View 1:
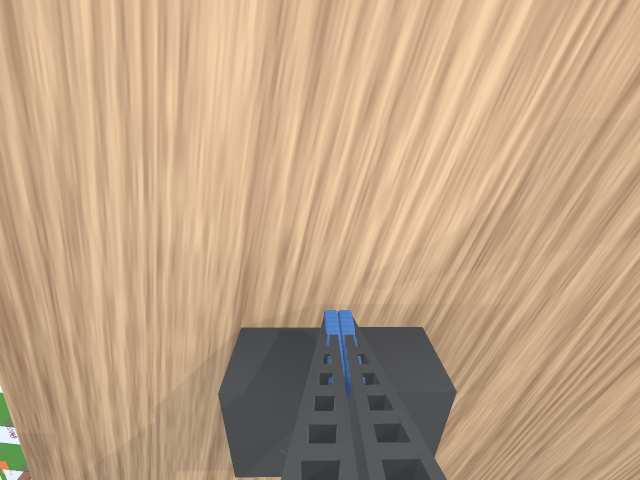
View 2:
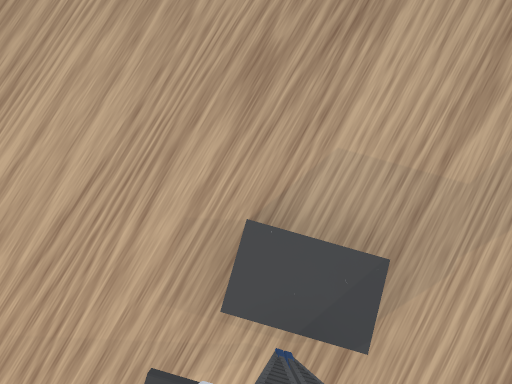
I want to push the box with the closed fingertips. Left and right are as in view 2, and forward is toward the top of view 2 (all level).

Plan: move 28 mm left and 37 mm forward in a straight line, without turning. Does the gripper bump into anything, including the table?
Yes.
